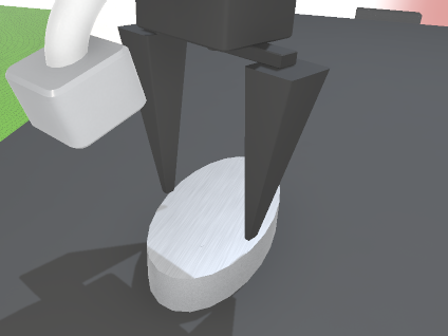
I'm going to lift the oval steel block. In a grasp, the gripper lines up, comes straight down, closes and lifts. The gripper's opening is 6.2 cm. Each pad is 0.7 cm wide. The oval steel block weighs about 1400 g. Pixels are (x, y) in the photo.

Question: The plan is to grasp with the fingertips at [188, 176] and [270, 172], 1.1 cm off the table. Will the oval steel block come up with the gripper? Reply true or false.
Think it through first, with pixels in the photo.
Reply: Way in: clear.
The fingers overlap it by 1.1 cm from their tips.
They meet a corner or a slope.
That's too steep for friction to hold.
Answer: false
